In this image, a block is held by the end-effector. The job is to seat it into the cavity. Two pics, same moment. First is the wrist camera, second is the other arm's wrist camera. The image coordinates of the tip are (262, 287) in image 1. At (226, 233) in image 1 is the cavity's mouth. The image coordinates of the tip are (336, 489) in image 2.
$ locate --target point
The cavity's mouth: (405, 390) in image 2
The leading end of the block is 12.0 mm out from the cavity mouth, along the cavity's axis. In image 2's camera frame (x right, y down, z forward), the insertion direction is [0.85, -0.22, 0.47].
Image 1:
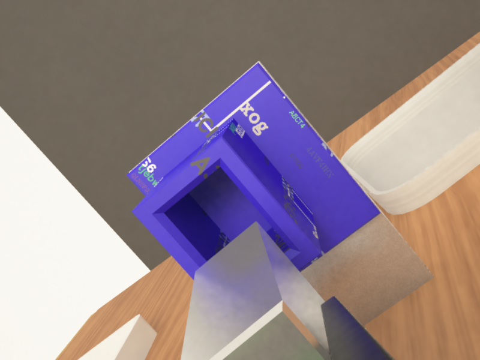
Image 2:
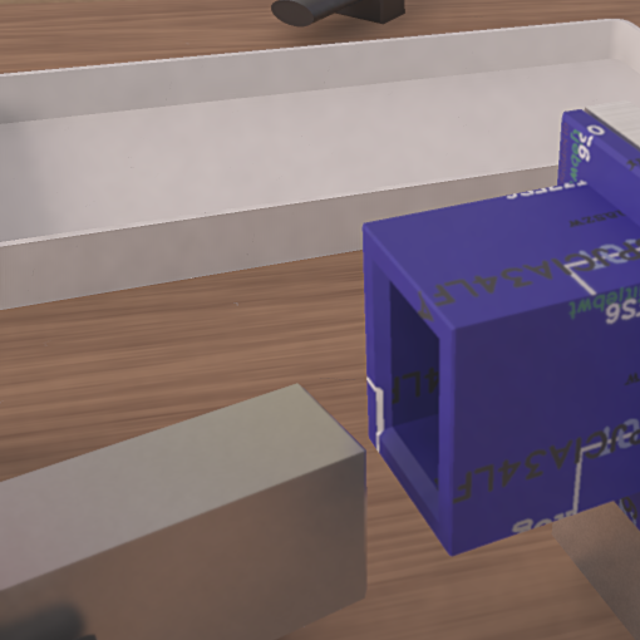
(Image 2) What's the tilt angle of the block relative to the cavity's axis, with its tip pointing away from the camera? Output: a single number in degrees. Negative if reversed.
8

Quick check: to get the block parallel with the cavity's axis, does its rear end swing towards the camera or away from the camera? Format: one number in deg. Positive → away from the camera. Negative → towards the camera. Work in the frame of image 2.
8

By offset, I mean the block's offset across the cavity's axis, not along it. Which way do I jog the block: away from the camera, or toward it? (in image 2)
toward

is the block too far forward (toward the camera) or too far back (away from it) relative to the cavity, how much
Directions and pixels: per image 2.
too far back, 8.2 mm

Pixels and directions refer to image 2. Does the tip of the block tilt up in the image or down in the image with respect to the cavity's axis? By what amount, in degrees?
up, 5°

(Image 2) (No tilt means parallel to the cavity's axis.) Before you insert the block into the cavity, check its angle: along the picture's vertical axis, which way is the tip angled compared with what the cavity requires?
Up
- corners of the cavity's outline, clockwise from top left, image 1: (162, 215), (219, 168), (290, 251), (232, 294)
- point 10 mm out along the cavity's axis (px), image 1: (222, 246)
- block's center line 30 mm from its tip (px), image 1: (274, 338)
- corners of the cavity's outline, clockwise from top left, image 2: (377, 275), (433, 343), (432, 504), (380, 429)
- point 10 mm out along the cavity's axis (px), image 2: (342, 407)
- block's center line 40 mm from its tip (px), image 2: (70, 595)
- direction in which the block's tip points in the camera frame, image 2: [0.76, -0.27, 0.59]
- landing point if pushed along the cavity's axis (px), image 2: (409, 467)
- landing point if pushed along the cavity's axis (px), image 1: (263, 268)
